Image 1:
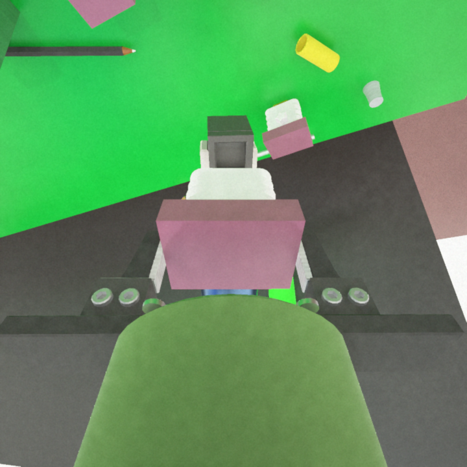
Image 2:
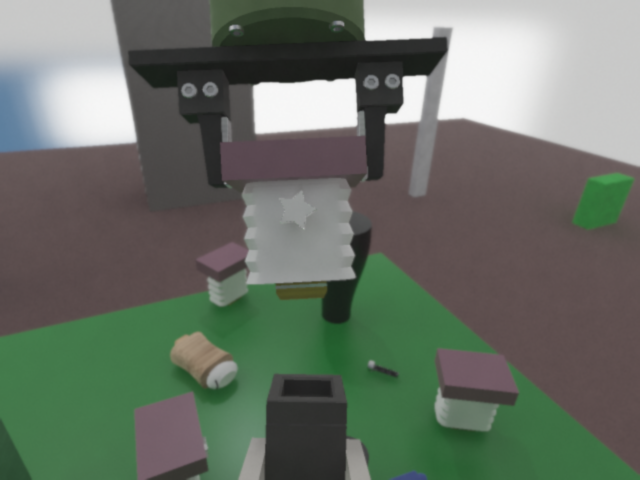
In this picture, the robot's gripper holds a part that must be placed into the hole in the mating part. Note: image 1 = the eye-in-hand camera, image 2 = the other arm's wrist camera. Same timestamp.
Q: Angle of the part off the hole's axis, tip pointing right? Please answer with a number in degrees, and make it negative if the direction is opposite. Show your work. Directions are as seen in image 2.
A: Tip at (302, 296)
50 mm back along its center line: (295, 168)
If it were straight, that would be at (305, 168)
The difference has a component of 9.6 px left
At about 2.55 px/mm, that's 9.6 / 2.55 = 3.8 mm
Its rear end leans asin(3.8 / 50) = 4° that way, so its tip points right
So: +4
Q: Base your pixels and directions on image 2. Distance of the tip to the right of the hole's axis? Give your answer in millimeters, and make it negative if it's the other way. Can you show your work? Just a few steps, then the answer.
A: Tip at (302, 296), hole at (307, 386)
Gap along the axis ≈ 34.9 mm
Pushed straight in, it lands at (300, 385)
Its miss has a component of 7.0 px left
Scale that way ≈ 2.56 px/mm
Offset = 7.0 / 2.56 = 2.7 mm
So: -2.7
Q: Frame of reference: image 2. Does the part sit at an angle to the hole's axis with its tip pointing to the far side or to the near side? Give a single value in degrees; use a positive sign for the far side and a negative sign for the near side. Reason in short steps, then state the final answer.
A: If it were straight, the part would be seen about 82° from end-on
It's seen about 82° from end-on
Its rear end leans 82 - 82 = 0°
So: 0
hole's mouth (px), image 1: (231, 157)
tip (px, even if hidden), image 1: (230, 183)
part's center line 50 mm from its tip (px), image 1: (230, 246)
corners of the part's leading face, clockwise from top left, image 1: (215, 170), (246, 170), (245, 196), (216, 196)
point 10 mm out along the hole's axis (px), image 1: (232, 164)
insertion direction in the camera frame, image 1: [-0.08, -0.64, 0.76]
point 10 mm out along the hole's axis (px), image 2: (307, 360)
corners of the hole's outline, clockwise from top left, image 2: (284, 377), (330, 378), (333, 396), (280, 395)
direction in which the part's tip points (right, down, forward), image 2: [0.05, 1.00, -0.01]
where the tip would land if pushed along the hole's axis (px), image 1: (226, 156)
